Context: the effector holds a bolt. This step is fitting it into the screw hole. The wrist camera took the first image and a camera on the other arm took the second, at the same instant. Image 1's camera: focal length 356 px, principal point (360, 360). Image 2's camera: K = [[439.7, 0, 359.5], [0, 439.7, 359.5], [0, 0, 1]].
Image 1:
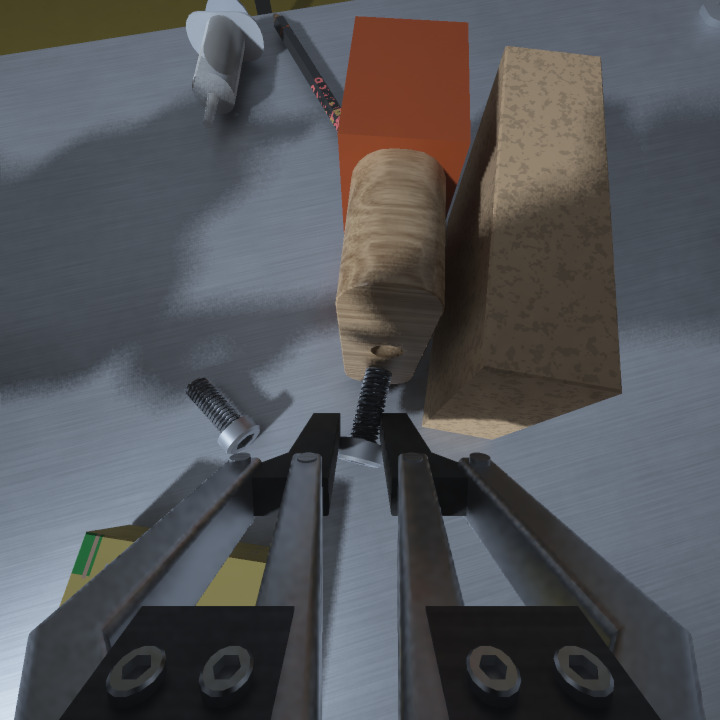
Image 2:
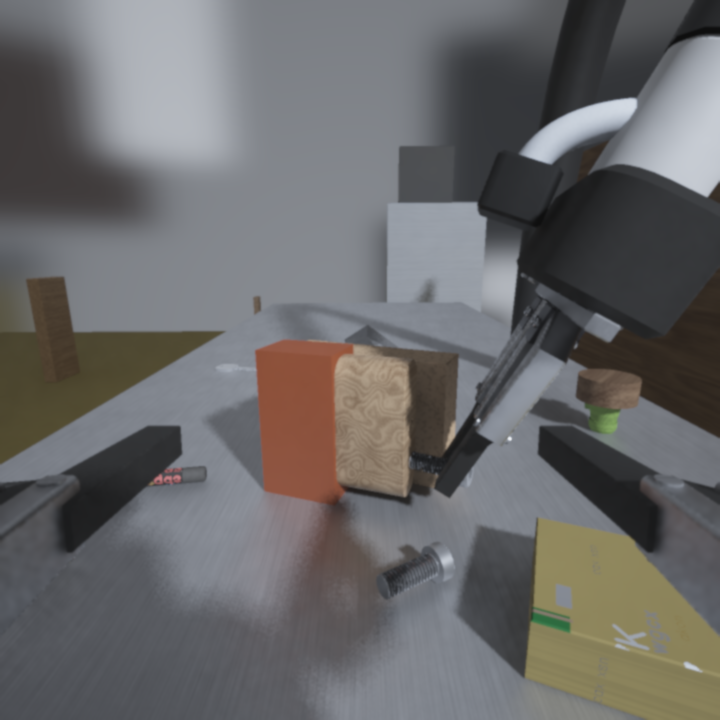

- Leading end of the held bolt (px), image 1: (379, 371)
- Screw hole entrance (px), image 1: (387, 351)
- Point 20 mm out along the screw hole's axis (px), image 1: (382, 414)
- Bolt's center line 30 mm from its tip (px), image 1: (359, 455)
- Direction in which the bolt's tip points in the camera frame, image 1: [0.23, -0.92, 0.32]
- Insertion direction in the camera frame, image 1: [0.09, -0.94, 0.33]
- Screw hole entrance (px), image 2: (410, 429)
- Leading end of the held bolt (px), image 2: (411, 459)
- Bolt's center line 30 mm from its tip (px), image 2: (465, 472)
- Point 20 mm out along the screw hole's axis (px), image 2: (447, 434)
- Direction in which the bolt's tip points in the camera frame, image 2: [-0.88, -0.11, 0.46]
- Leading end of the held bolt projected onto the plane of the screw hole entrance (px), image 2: (409, 459)
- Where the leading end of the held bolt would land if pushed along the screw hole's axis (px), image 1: (379, 368)

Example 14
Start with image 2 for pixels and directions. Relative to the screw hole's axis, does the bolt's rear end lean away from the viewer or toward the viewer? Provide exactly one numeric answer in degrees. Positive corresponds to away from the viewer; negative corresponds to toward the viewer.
-7.3

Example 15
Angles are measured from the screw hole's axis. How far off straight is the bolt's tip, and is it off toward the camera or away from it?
7.3°, away from the camera

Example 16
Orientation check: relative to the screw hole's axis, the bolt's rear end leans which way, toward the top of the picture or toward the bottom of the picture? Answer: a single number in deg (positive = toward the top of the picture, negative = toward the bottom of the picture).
-3.7

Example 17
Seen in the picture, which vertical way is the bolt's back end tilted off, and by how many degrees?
Down, 3.7°

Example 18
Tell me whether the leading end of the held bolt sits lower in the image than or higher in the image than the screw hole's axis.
Lower

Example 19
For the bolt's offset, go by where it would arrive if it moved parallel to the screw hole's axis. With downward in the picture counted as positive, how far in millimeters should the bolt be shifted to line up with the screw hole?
-16.0 mm

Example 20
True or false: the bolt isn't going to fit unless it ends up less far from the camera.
True

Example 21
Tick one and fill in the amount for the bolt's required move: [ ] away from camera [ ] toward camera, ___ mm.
Toward camera, 5.8 mm
